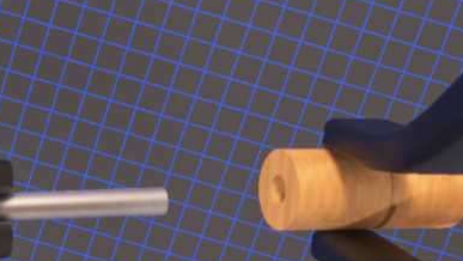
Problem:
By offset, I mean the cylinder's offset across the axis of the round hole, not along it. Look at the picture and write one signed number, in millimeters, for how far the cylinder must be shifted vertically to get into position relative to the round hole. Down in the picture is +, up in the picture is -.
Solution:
-1.5 mm
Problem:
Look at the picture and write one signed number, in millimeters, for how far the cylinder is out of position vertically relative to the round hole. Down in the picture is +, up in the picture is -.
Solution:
+1.5 mm
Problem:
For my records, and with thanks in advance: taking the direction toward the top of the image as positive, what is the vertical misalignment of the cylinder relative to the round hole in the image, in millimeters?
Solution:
-1.5 mm
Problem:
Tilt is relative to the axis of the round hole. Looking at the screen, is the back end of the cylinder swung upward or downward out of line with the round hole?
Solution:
downward
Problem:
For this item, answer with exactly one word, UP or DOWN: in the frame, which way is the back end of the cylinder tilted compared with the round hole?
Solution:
DOWN
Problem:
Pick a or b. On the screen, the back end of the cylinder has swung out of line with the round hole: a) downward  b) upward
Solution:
a
